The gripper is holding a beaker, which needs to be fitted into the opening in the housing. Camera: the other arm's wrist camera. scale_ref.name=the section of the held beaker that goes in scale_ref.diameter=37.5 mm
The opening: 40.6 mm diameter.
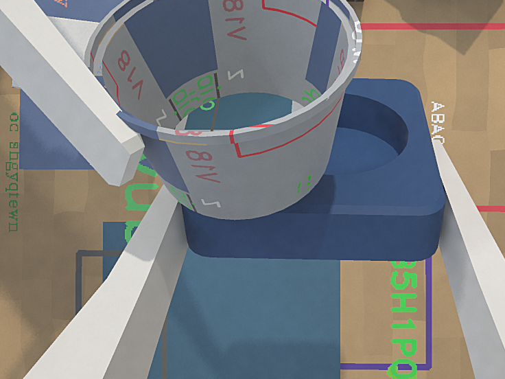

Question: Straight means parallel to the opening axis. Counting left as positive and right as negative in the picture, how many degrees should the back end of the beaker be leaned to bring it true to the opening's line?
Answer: -3°

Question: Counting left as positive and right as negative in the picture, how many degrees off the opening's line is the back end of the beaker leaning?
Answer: 3°

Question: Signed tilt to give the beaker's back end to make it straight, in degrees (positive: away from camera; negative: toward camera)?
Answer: +13°

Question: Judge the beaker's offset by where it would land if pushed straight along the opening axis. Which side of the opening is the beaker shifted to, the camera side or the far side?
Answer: The camera side, 26.1 mm.

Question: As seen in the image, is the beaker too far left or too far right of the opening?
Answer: Too far left
